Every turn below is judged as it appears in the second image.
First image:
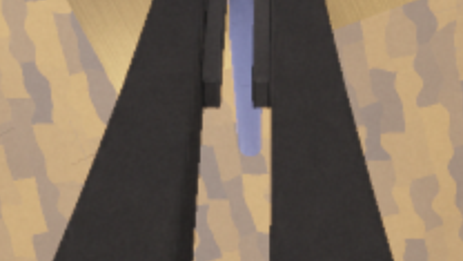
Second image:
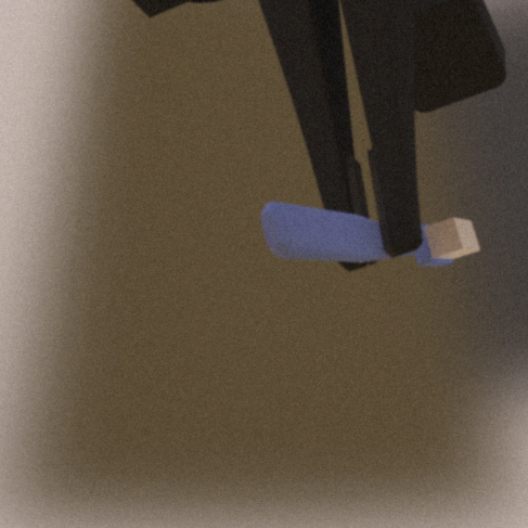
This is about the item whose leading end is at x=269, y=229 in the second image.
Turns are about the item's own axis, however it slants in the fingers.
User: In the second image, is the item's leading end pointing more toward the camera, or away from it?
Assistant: Toward

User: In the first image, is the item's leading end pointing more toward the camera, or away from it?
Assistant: Away
